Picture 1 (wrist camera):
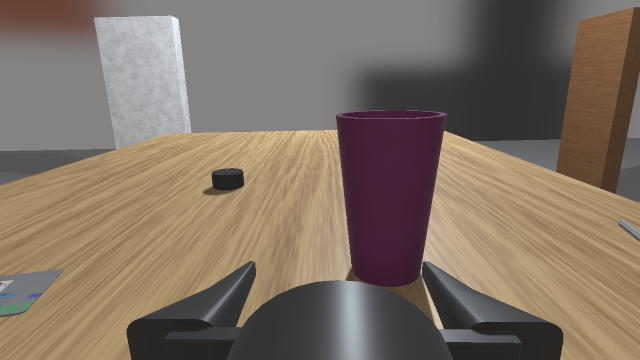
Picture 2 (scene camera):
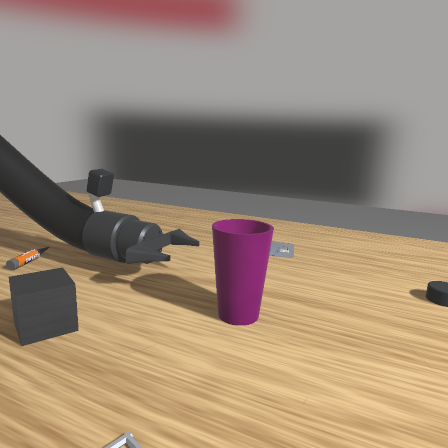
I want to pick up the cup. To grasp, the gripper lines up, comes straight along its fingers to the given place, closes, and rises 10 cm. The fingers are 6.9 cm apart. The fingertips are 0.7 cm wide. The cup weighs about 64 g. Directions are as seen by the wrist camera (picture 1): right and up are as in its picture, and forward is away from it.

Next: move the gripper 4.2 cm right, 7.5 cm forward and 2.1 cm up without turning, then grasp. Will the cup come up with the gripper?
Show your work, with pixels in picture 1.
Open fingertips: (344, 206) and (455, 205)
Their height above the table: 5.3 cm
Way in: clear.
The fingers overlap it by 1.2 cm from their tips.
They meet a corner or a slope.
That's too steep for friction to hold.
Answer: No.
